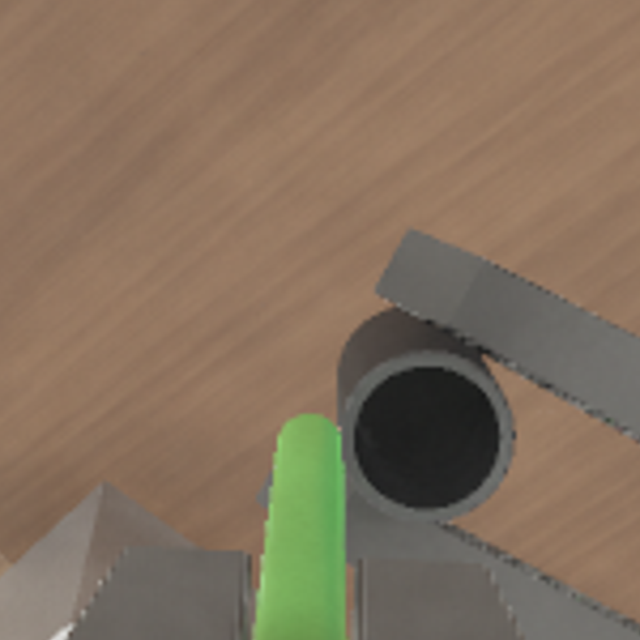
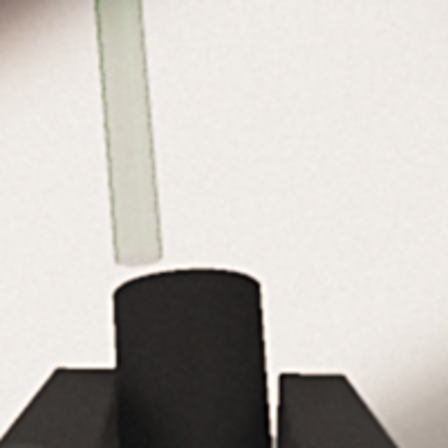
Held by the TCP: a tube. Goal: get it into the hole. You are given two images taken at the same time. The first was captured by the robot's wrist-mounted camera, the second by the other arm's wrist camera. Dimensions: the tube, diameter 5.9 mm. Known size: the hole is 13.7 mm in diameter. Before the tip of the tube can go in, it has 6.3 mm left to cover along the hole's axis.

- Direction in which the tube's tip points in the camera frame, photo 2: [0.07, 0.98, -0.20]
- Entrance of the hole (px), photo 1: (426, 438)
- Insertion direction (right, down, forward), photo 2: [0.04, 0.98, -0.21]
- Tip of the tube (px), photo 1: (309, 445)
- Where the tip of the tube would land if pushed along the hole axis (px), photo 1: (310, 436)
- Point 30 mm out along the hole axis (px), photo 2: (171, 33)
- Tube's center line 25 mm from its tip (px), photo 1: (307, 493)

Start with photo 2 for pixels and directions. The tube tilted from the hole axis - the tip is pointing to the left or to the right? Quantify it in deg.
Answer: 2° right

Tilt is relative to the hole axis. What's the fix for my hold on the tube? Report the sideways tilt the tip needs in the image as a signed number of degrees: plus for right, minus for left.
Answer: -2°
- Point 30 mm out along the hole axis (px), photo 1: (439, 483)

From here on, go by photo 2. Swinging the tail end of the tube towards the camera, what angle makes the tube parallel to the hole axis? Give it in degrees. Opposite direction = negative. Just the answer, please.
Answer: -1
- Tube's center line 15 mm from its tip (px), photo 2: (129, 139)

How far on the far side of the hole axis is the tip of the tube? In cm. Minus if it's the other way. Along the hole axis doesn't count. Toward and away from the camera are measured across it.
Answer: 0.96

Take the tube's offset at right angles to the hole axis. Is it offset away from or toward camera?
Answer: Away
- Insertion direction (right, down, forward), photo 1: [0.14, -0.17, 0.98]
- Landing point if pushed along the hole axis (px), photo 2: (141, 312)
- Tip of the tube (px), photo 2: (139, 260)

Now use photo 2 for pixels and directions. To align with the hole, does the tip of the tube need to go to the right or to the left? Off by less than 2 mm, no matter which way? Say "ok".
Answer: Right
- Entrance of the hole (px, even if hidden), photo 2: (186, 287)

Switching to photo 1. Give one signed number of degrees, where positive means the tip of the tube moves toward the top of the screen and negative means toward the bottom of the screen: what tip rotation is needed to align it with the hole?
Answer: -2

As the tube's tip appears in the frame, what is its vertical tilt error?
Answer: Tip tilted up
